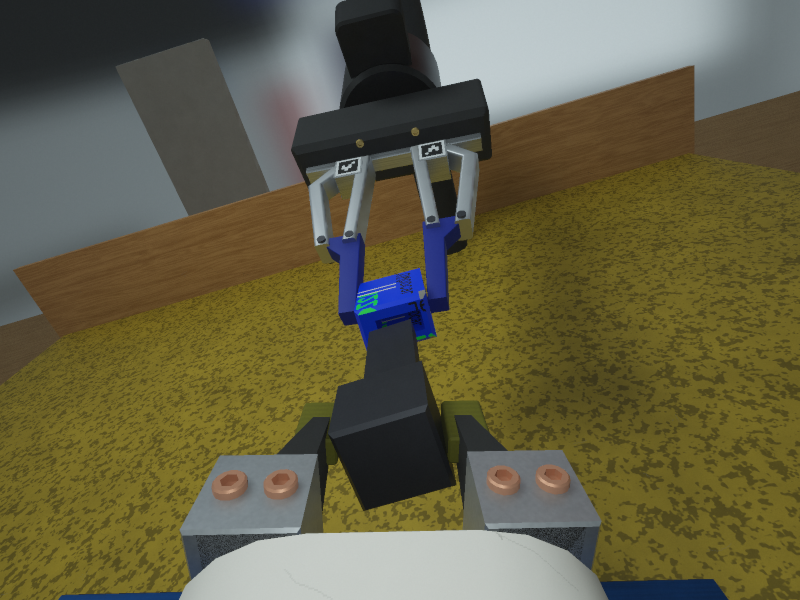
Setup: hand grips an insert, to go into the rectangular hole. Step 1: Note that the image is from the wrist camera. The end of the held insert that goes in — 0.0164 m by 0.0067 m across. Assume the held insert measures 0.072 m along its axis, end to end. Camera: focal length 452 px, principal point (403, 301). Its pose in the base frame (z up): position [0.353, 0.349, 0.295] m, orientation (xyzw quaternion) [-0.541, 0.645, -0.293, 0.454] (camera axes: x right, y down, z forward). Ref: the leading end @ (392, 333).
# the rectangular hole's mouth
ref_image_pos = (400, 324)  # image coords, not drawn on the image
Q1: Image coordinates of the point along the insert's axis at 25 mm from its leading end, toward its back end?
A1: (392, 364)

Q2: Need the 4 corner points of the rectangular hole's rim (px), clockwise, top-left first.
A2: (375, 320), (420, 309), (425, 329), (381, 340)

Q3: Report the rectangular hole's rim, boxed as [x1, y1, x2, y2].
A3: [375, 309, 425, 340]

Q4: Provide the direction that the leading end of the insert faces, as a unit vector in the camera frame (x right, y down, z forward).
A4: [-0.03, -0.33, 0.94]

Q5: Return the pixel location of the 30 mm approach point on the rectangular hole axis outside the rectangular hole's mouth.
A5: (402, 358)

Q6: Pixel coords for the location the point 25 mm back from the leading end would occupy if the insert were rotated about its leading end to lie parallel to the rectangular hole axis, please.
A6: (392, 364)

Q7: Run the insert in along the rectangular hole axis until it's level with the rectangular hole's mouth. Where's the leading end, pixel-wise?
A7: (392, 319)

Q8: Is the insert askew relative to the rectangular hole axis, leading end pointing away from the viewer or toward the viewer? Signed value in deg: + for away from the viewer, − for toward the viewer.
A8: 0

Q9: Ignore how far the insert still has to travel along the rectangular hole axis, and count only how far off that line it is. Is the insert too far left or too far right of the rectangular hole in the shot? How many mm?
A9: Left, 3.1 mm

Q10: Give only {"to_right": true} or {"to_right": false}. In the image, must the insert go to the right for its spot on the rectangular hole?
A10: {"to_right": true}

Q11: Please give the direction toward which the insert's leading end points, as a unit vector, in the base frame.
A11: [0.99, 0.05, -0.09]

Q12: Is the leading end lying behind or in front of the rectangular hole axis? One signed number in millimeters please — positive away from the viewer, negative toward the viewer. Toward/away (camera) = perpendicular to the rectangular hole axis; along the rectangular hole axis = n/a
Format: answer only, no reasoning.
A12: -2.4

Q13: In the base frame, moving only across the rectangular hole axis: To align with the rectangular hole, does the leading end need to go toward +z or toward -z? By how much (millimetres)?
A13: -z, 3.1 mm

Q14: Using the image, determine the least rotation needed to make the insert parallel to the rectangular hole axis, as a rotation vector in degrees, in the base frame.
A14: [0, 0, 0]

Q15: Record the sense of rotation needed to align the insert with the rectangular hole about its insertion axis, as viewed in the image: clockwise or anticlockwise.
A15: clockwise

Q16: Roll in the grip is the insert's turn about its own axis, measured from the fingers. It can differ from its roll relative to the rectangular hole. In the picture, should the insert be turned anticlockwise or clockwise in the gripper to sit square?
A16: clockwise
